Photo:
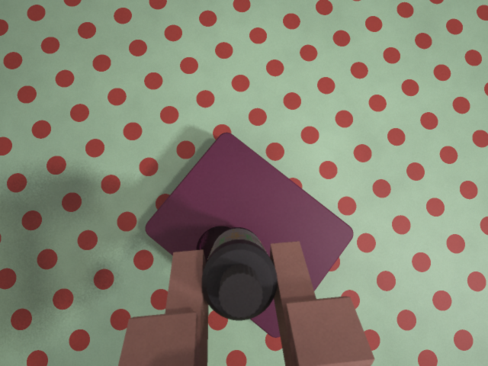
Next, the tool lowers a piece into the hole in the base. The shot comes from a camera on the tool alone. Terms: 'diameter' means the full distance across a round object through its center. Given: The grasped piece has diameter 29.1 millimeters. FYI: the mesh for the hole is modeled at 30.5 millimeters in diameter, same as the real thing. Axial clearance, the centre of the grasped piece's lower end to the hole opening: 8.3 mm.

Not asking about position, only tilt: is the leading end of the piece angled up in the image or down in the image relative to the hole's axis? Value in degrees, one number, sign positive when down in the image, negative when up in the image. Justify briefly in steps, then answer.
Leading end at [237, 251]
50 mm back along its center line: [239, 277]
If it were straight, that would be at [237, 268]
The difference has a component of 8.6 px down in the image
At about 2.56 px/mm, that's 8.6 / 2.56 = 3.4 mm
Its rear end leans asin(3.4 / 50) = 4° that way, so its leading end points up in the image
Answer: -4
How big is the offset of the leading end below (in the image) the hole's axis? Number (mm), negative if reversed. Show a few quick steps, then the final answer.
Leading end at [237, 251], hole at [220, 250]
Gap along the axis ≈ 8.3 mm
Pushed straight in, it lands at [237, 249]
Its miss has a component of 1.1 px up in the image
Scale that way ≈ 1.64 px/mm
Offset = 1.1 / 1.64 = 0.7 mm
Answer: -0.7
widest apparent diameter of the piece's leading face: 43 px
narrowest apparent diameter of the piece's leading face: 42 px
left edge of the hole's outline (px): [196, 250]
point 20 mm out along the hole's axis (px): [218, 255]
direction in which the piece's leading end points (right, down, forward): [-0.04, 0.05, 1.00]
